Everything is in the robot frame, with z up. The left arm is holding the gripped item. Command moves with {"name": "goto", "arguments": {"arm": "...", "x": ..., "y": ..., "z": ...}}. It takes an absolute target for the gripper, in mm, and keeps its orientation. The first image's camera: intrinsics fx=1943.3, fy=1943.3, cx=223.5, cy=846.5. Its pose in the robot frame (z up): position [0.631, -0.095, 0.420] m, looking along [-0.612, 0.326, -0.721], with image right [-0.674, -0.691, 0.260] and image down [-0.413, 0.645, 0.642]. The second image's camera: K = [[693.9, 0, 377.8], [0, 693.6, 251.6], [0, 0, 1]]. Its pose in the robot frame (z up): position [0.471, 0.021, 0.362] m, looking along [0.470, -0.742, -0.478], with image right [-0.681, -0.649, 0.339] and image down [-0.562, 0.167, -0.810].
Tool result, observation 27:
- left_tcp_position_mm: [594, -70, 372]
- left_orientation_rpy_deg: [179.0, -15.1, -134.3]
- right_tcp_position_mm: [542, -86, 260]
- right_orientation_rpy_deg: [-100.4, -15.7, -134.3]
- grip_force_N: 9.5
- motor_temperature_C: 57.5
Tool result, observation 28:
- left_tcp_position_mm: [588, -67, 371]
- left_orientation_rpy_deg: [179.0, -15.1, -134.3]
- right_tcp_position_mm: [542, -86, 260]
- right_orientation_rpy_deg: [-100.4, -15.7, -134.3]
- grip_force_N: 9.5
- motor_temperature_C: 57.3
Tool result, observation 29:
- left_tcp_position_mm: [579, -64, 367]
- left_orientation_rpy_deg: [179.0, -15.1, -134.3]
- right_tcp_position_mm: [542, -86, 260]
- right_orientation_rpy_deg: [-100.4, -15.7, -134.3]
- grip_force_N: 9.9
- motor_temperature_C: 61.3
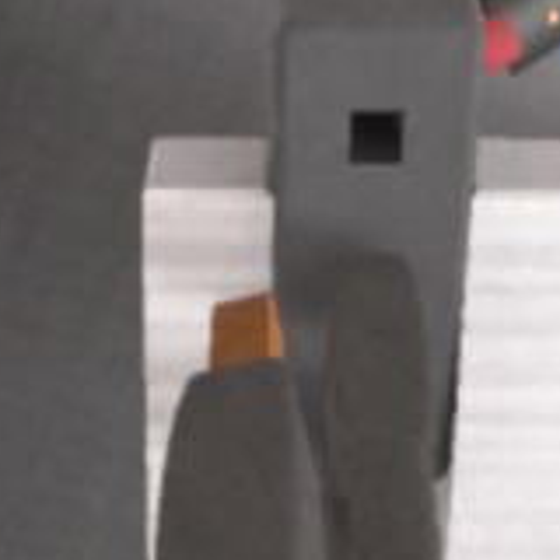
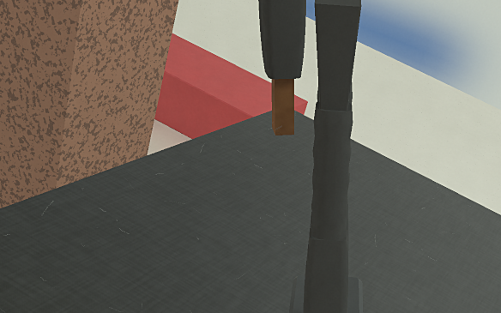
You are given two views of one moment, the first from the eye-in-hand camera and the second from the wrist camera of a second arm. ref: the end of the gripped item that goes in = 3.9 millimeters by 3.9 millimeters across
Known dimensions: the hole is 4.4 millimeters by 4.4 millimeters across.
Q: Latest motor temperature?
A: 61.3 C
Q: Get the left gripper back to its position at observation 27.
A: {"name": "goto", "arguments": {"arm": "left", "x": 594, "y": -70, "z": 372}}
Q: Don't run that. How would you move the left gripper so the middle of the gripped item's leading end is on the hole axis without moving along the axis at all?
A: {"name": "goto", "arguments": {"arm": "left", "x": 570, "y": -70, "z": 370}}
